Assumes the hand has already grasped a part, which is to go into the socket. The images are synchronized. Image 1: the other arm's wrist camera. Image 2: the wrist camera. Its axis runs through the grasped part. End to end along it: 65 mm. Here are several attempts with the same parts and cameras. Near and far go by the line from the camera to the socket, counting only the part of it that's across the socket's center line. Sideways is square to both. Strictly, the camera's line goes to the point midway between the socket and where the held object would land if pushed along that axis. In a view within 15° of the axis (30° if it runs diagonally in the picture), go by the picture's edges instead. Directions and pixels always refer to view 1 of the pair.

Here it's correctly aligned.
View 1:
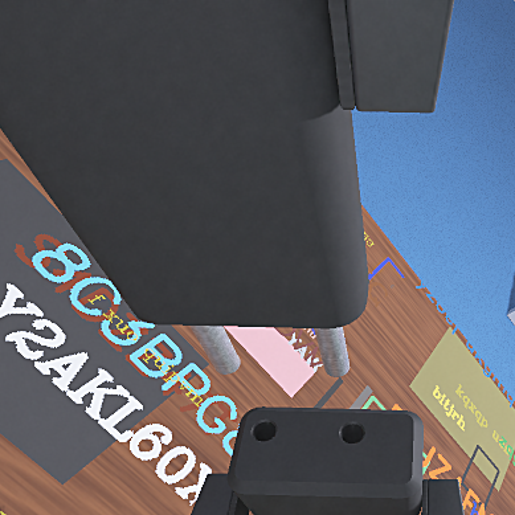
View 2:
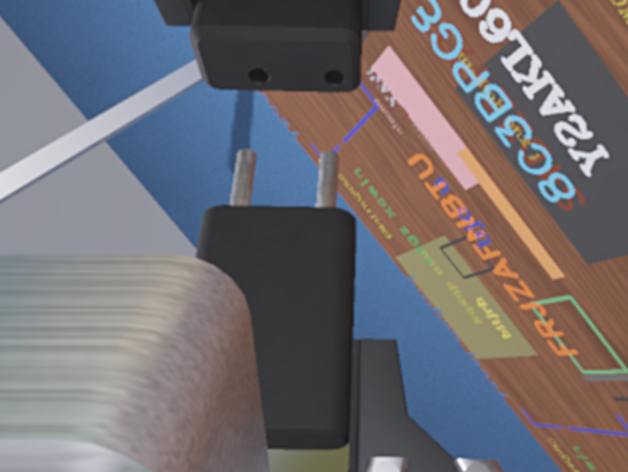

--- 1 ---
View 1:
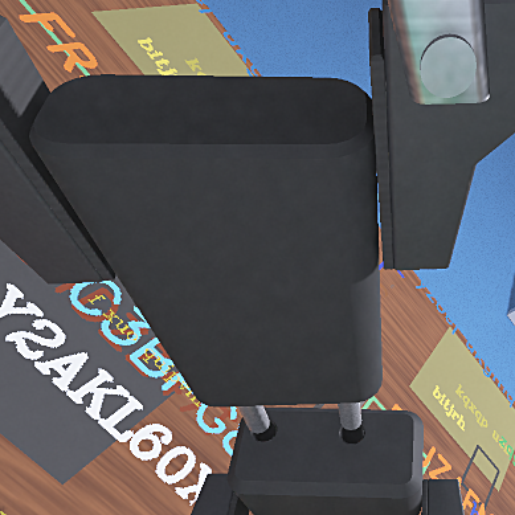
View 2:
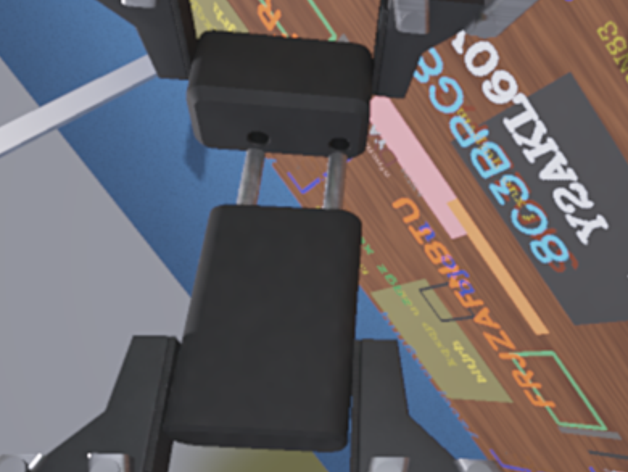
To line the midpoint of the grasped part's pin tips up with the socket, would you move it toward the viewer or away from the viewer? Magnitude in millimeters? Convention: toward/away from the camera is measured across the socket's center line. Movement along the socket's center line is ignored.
0 mm

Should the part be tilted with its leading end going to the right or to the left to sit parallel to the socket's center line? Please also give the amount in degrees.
Right, 1.9°
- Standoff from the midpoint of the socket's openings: 4 mm

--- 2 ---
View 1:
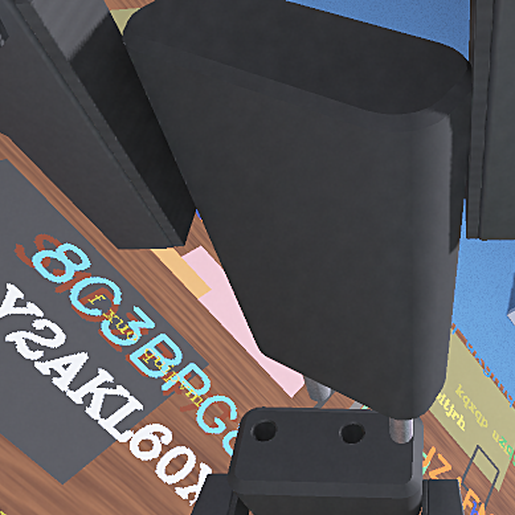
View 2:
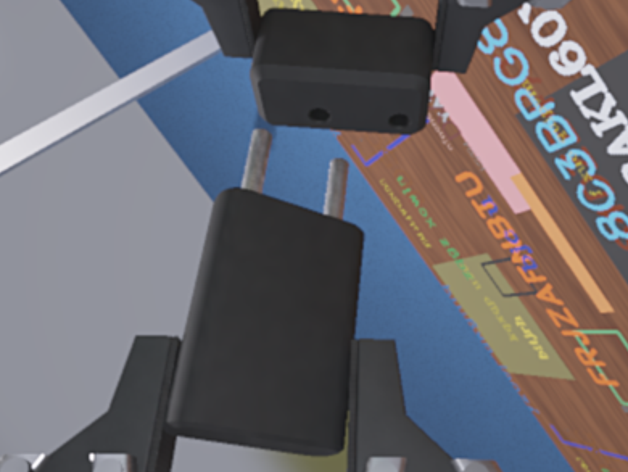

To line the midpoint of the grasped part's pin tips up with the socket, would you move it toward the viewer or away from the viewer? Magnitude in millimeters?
Away, 5 mm

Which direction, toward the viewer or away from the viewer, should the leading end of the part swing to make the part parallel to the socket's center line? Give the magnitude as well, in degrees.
0.0°

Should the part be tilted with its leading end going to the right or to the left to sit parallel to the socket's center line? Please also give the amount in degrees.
0.0°
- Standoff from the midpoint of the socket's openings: 10 mm

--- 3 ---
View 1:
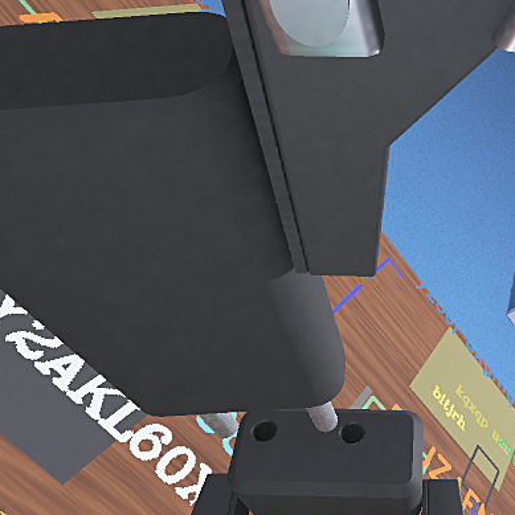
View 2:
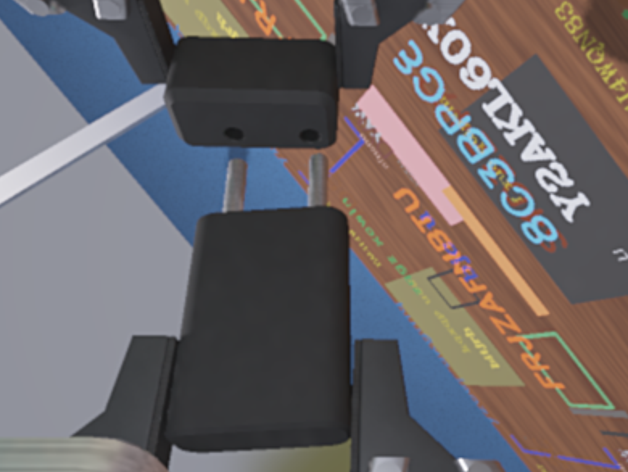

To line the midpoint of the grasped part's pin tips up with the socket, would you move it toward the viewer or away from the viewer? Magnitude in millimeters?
Away, 3 mm

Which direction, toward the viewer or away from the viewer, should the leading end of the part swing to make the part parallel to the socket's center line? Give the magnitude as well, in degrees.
Toward, 1.2°

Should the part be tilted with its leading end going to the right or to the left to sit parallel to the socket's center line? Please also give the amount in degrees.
Left, 3.8°
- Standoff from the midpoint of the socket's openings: 12 mm
